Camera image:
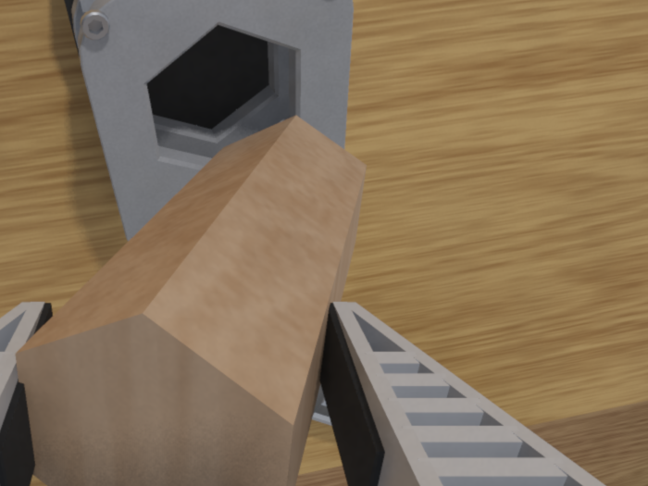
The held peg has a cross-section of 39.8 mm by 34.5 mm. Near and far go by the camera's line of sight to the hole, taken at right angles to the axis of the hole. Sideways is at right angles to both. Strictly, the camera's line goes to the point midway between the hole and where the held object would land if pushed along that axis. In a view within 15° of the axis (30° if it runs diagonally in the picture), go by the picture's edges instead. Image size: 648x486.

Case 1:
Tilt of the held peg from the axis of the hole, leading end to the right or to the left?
Right
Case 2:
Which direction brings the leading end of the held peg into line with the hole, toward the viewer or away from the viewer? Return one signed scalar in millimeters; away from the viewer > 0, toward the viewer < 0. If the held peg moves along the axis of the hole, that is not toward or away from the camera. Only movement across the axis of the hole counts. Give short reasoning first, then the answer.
Leading end at (288, 194), hole at (226, 107)
Gap along the axis ≈ 25.9 mm
Pushed straight in, it lands at (257, 137)
Its miss has a component of 41.7 px away from the viewer
Scale that way ≈ 3.0 px/mm
Offset = 41.7 / 3.0 = 13.9 mm
So: -13.9
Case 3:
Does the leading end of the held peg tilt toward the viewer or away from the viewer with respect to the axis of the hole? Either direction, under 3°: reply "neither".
Away
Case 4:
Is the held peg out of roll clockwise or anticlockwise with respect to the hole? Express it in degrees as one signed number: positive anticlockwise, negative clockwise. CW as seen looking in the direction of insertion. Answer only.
-7
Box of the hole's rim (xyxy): [149, 29, 297, 172]
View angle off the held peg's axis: 24°
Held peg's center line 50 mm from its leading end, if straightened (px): (381, 358)
